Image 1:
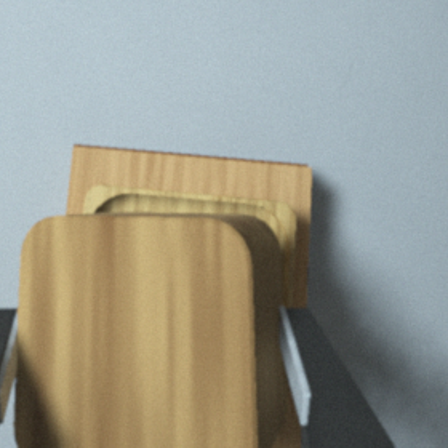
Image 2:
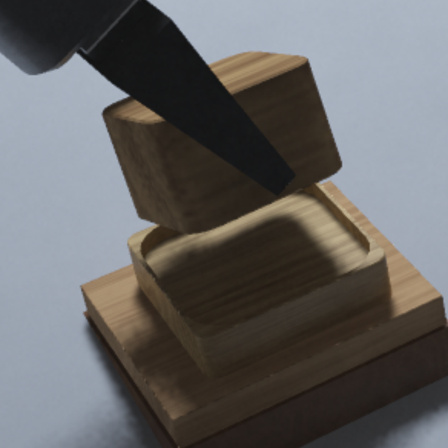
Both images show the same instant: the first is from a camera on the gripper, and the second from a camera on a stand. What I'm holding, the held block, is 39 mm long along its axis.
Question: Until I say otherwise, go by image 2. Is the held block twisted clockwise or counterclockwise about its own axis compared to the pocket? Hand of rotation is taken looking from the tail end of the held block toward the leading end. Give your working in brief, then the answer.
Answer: Across its leading end, its midline runs from [163, 226] to [313, 159]
Matched to the pocket, that would run from [161, 225] to [316, 160]
So it's rolled about 5° counterclockwise
So: counterclockwise
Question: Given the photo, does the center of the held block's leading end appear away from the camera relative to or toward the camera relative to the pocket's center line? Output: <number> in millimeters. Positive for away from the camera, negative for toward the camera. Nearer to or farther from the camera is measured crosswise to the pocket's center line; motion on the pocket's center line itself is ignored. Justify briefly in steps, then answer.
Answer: Leading end at [240, 192], pocket at [254, 246]
Gap along the axis ≈ 21.6 mm
Pushed straight in, it lands at [251, 243]
Its miss has a component of 3.5 px away from the camera
Scale that way ≈ 1.73 px/mm
Offset = 3.5 / 1.73 = 2.0 mm
So: +2.0
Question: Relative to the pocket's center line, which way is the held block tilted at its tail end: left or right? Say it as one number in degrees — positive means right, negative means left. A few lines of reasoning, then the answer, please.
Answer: Leading end at [240, 192]
10 mm back along its center line: [230, 164]
If it were straight, that would be at [234, 168]
The difference has a component of 3.3 px left
At about 3.06 px/mm, that's 3.3 / 3.06 = 1.1 mm
Its tail end leans asin(1.1 / 10) = 6° that way, so its leading end points right
So: -6
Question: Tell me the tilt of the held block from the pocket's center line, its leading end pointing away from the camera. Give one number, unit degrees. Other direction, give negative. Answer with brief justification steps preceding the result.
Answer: If it were straight, the held block would be seen about 56° from end-on
It's seen about 76° from end-on
Its tail end leans 76 - 56 = 20° away from the camera, so its leading end points toward the camera
So: -20
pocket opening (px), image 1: [183, 304]
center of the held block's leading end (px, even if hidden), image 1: [179, 318]
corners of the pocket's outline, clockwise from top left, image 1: [90, 189], [292, 207], [282, 426], [68, 406]
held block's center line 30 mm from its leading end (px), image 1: [140, 341]
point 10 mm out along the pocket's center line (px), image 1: [184, 311]
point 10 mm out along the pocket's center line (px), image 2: [248, 223]
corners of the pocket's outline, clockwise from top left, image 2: [128, 238], [299, 167], [384, 255], [202, 336]
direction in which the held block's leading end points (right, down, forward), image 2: [0.28, 0.94, 0.22]
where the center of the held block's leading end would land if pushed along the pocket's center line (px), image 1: [176, 303]
